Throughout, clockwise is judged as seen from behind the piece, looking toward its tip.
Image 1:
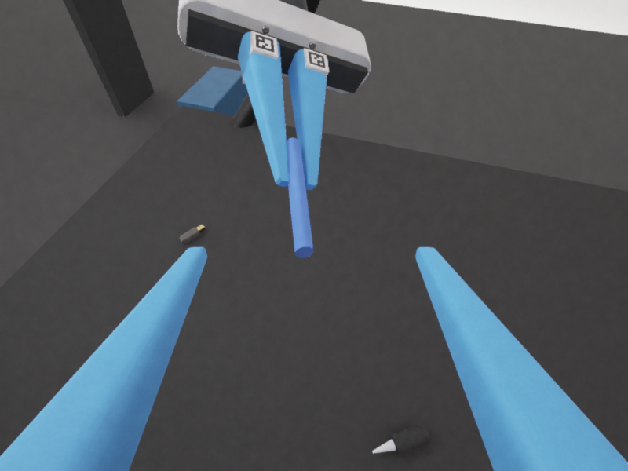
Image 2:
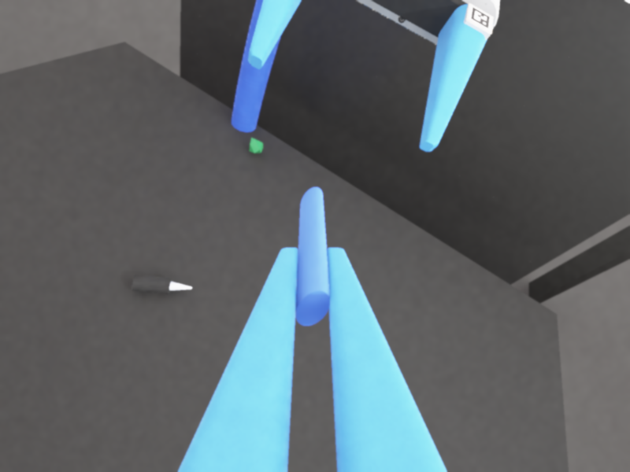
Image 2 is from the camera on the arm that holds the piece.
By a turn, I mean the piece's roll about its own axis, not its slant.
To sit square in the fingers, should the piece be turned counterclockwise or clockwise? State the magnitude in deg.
Counterclockwise, 21°
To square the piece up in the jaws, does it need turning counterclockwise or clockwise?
Counterclockwise
